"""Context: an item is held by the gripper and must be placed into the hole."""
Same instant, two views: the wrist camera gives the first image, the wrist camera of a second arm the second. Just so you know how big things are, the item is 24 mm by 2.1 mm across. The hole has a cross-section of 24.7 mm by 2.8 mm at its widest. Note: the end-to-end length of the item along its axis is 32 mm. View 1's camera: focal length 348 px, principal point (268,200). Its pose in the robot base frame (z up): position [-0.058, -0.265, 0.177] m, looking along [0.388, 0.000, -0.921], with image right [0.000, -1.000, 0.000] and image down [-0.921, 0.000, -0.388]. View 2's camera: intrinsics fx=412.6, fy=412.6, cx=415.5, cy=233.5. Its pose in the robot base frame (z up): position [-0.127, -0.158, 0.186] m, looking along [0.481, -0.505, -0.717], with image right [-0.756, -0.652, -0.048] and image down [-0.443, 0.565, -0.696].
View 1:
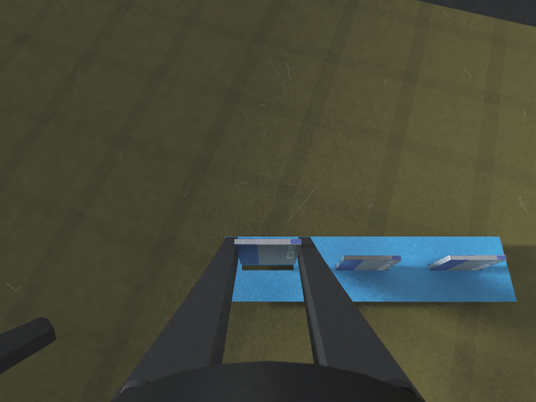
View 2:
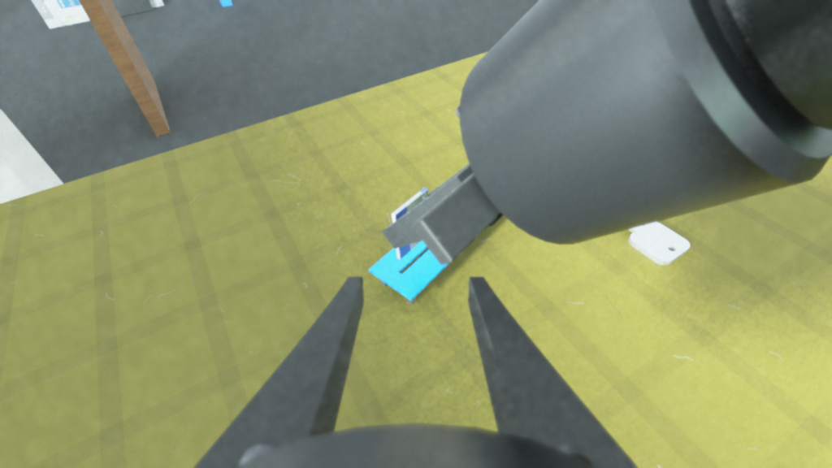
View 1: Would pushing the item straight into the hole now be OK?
Yes. It's lined up and straight, so push it straight in.
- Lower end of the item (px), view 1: (268,261)
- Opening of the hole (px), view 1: (268,267)
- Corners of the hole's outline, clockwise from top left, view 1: (241,264), (294,264), (294,270), (241,270)
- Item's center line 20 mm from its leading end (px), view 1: (268,250)
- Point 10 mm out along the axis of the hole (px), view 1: (268,262)
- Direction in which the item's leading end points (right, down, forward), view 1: [0.00, 0.39, 0.92]
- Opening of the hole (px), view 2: (415,259)
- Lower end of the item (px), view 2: (413,245)
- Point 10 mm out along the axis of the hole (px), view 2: (414,247)
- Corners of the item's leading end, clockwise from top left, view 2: (397,258), (426,232), (429,234), (400,260)
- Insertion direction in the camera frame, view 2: [0.05, 0.70, 0.72]
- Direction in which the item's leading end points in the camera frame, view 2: [0.05, 0.70, 0.72]
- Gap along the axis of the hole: 11.1 mm
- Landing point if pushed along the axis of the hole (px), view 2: (414,259)
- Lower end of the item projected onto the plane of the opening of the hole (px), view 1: (268,267)
